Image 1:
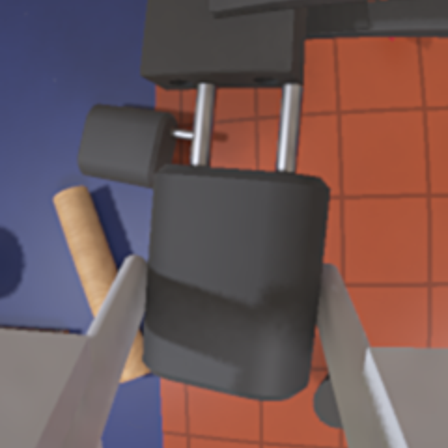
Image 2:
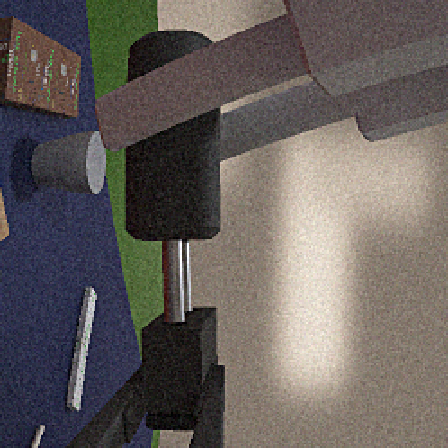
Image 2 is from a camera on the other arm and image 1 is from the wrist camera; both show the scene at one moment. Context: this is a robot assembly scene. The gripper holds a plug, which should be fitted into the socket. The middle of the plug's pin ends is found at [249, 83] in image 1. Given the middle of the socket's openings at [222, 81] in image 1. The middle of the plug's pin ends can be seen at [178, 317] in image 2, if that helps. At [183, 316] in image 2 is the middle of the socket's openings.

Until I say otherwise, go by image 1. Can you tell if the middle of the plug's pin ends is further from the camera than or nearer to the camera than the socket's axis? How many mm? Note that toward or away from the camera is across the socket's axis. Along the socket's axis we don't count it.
1.9 mm nearer
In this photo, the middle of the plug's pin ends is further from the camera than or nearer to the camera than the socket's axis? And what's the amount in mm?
1.9 mm nearer
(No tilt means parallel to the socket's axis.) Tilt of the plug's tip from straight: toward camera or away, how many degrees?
Toward, 3°
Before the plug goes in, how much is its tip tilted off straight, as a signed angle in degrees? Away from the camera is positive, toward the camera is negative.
-3°
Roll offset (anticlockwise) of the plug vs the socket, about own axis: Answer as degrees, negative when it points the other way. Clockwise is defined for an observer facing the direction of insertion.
4
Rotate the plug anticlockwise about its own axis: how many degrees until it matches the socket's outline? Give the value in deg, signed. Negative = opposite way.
-4
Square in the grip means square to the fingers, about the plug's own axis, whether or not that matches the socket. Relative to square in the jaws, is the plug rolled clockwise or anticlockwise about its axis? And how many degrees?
22° anticlockwise
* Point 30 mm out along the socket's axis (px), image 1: [213, 222]
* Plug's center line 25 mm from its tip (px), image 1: [238, 202]
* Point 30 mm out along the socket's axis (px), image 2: [184, 193]
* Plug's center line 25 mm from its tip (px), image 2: [175, 210]
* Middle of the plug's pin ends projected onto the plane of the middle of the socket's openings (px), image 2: [178, 320]
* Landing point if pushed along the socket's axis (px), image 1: [249, 80]
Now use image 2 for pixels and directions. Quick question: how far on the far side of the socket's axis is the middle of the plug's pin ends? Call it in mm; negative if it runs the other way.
-6.0
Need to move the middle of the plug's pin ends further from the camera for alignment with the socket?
Yes
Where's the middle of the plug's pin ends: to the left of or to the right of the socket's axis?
Left
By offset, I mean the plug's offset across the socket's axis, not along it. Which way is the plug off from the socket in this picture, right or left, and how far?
Left, 1.0 mm
